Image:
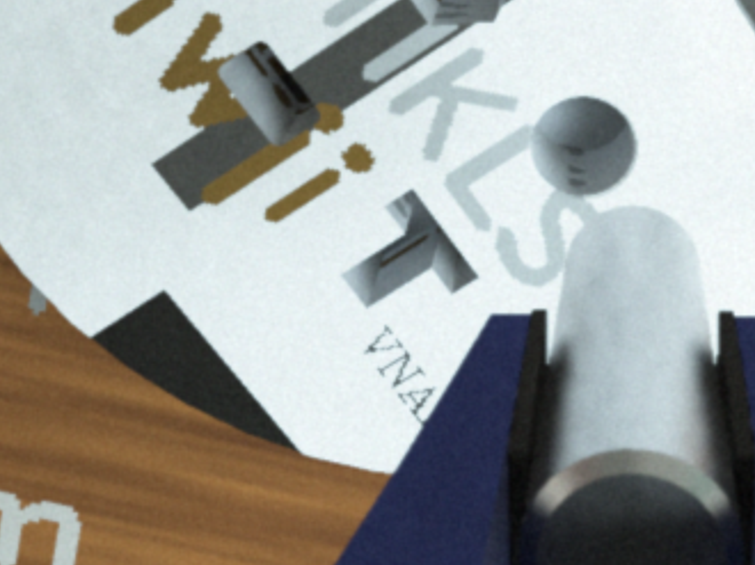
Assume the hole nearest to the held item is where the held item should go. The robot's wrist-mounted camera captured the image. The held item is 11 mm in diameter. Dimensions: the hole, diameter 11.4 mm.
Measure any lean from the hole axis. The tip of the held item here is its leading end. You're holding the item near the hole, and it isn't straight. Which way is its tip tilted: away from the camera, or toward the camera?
away
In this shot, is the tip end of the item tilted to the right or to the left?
It's tilted to the right.
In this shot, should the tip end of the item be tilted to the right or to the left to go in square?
It should be tilted to the left.
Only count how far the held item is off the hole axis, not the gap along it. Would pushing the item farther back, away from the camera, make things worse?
No
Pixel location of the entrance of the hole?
(582, 147)
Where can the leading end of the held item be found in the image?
(632, 267)
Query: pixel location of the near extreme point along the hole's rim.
(579, 97)
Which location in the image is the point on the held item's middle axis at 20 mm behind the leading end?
(632, 352)
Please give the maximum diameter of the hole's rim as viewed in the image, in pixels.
105 px
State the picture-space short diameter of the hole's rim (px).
99 px
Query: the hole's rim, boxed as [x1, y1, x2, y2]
[530, 97, 634, 196]
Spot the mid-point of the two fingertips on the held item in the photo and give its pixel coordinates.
(632, 375)
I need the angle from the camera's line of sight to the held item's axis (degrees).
17°
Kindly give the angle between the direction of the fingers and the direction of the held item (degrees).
5°
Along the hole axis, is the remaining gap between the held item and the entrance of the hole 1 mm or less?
No
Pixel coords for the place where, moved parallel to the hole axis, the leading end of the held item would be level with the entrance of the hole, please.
(619, 120)
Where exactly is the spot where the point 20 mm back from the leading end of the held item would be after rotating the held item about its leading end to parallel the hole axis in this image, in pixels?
(642, 383)
